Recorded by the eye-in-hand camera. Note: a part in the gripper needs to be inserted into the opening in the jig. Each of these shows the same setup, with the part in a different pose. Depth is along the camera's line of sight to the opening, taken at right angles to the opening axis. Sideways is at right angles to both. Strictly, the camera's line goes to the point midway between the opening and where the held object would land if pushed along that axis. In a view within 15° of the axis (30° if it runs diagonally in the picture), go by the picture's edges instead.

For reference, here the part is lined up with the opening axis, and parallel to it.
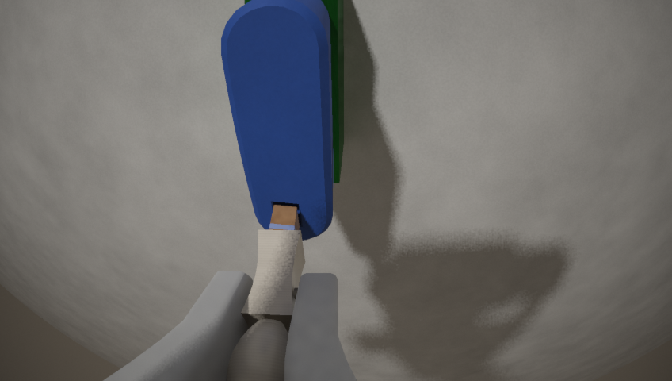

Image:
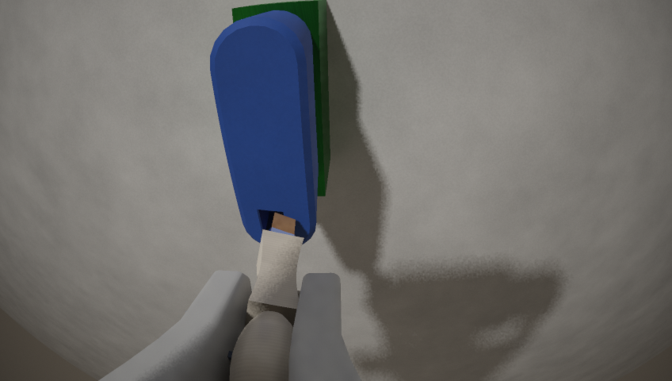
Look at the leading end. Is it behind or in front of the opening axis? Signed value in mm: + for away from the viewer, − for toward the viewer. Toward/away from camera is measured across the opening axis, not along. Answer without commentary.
-0.7
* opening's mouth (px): (273, 224)

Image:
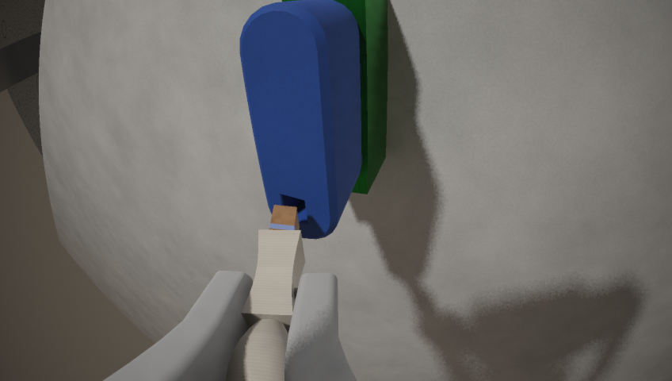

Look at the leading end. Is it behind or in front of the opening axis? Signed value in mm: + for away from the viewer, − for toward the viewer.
-1.1
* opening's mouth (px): (294, 210)

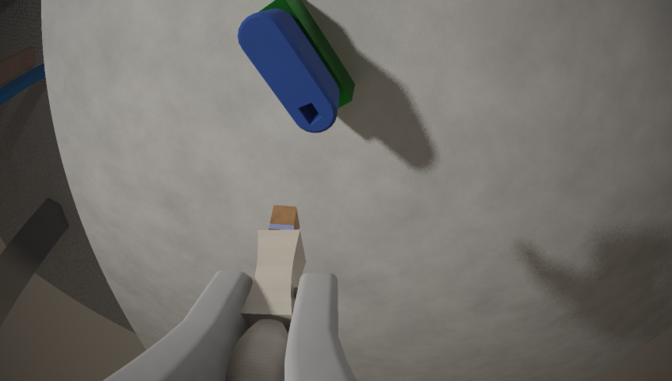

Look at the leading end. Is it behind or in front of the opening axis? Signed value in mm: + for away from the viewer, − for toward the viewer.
-1.8
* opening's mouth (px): (310, 113)

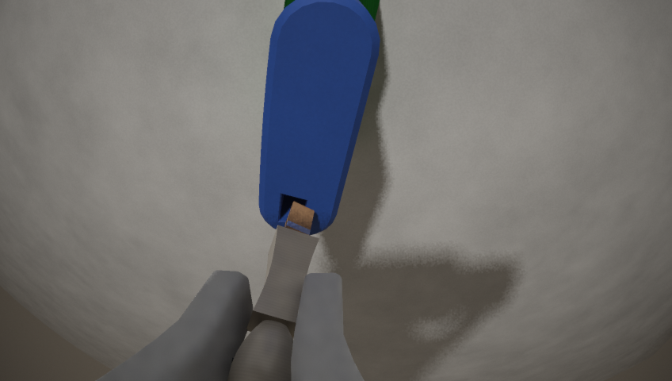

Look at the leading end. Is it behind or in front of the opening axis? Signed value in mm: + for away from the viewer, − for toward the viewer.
0.2
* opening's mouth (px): (292, 210)
